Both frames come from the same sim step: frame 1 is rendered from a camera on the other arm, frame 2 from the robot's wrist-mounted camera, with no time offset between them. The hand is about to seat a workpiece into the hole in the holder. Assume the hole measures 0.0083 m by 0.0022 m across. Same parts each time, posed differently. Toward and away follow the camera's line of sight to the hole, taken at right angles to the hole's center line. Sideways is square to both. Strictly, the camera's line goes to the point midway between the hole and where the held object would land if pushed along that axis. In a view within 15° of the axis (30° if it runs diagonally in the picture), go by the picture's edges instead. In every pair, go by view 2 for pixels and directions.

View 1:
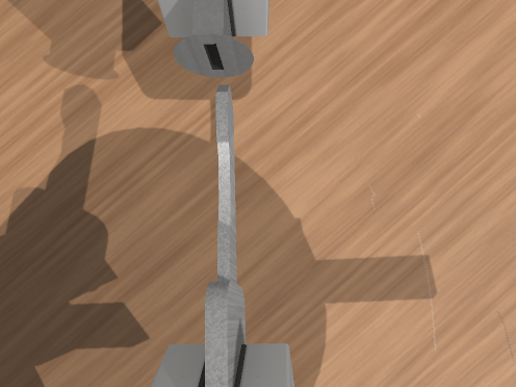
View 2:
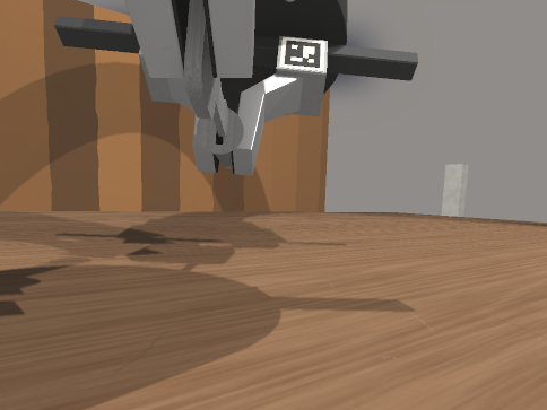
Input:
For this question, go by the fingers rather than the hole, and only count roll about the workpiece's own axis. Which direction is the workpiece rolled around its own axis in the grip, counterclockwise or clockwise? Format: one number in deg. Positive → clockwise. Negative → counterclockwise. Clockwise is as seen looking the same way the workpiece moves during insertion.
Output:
+5.7

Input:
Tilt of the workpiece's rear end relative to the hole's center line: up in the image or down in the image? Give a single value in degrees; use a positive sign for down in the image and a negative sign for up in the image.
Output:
-3.5
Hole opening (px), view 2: (220, 130)
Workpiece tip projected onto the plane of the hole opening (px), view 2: (226, 130)
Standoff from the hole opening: 6.0 mm

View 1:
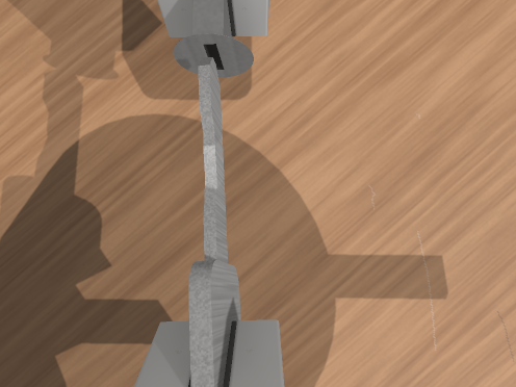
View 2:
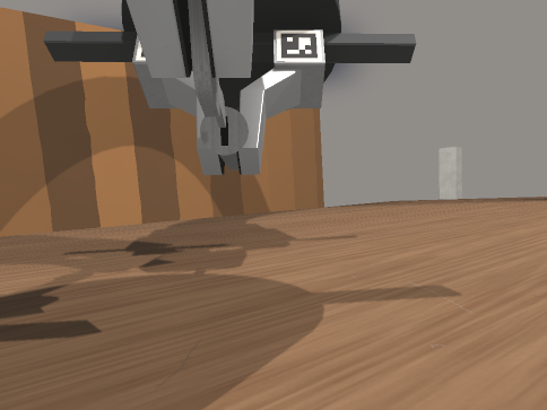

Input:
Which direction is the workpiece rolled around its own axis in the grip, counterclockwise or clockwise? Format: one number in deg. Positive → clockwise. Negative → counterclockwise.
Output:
-2.5
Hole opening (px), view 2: (224, 131)
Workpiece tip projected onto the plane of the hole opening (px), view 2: (223, 118)
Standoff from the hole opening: 2.8 mm

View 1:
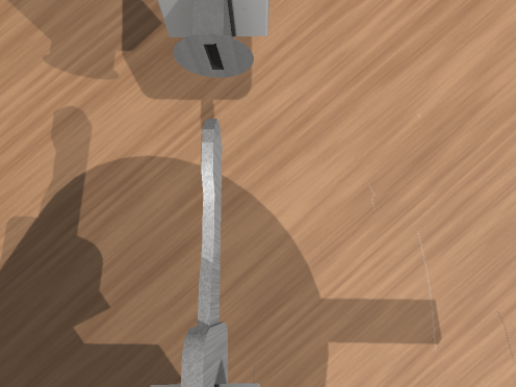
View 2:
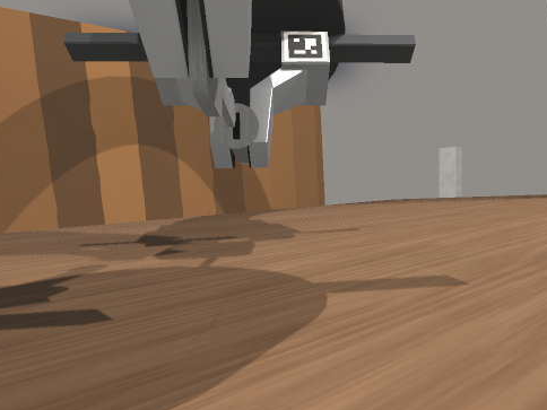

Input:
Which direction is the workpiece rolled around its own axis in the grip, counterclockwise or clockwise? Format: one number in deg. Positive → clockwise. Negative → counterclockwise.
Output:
0.0

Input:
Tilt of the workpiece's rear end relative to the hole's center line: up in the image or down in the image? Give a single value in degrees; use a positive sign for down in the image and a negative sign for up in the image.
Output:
0.0
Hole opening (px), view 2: (236, 126)
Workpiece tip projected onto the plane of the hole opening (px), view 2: (236, 126)
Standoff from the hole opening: 12.0 mm

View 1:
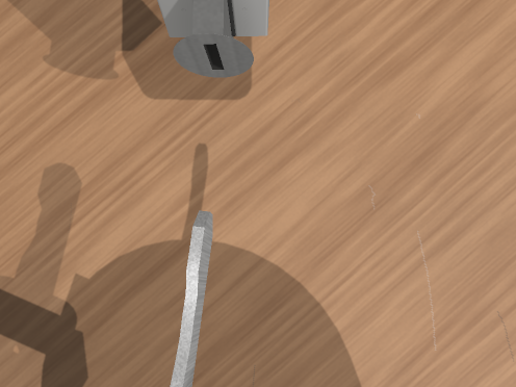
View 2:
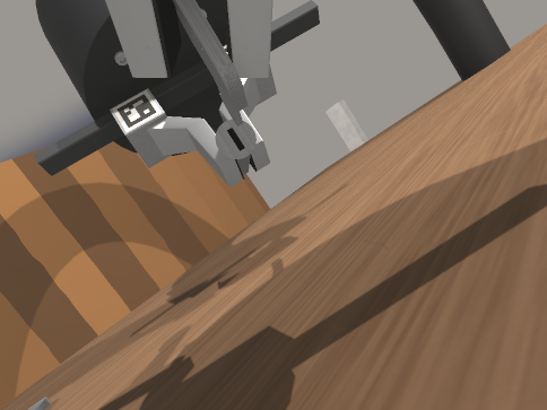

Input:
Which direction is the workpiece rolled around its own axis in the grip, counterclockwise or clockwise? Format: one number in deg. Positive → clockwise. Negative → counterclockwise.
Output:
-30.4

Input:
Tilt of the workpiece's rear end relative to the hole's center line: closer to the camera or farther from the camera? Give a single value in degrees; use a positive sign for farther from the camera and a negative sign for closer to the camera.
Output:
-3.9
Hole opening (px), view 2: (235, 139)
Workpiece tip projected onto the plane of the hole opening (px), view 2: (234, 142)
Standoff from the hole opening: 27.6 mm

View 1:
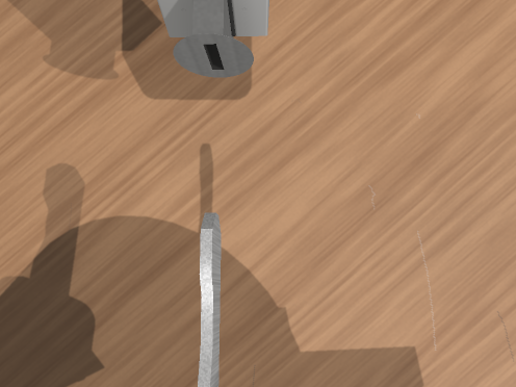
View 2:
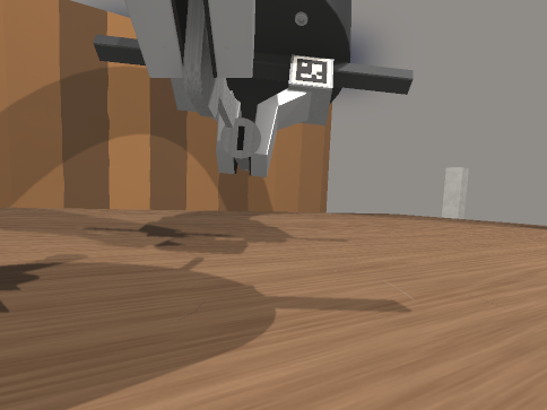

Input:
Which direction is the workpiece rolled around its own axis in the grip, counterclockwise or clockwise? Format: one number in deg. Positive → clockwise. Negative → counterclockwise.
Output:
+6.1

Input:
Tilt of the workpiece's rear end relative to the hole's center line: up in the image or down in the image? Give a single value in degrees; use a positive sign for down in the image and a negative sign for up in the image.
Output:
-0.2
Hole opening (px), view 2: (240, 138)
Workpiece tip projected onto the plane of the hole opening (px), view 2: (241, 138)
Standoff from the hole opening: 28.0 mm

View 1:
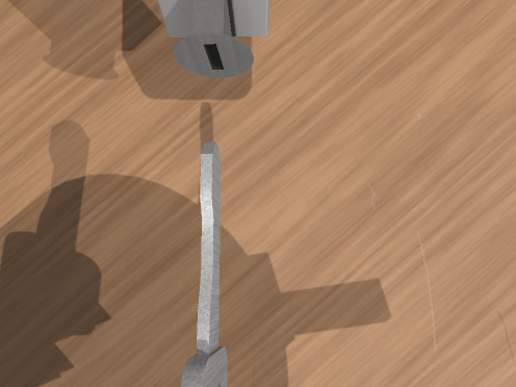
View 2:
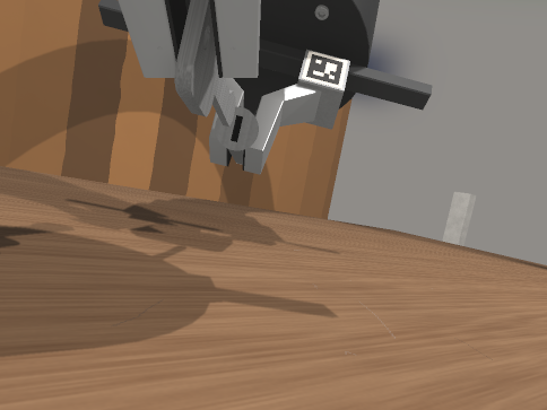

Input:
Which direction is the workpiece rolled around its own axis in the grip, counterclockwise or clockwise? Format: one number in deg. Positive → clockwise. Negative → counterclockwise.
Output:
+14.5

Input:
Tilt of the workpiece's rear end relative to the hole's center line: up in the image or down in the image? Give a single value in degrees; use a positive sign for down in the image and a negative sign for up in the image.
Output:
+0.1
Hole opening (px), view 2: (236, 128)
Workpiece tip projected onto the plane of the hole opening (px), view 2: (236, 128)
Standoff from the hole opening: 16.0 mm
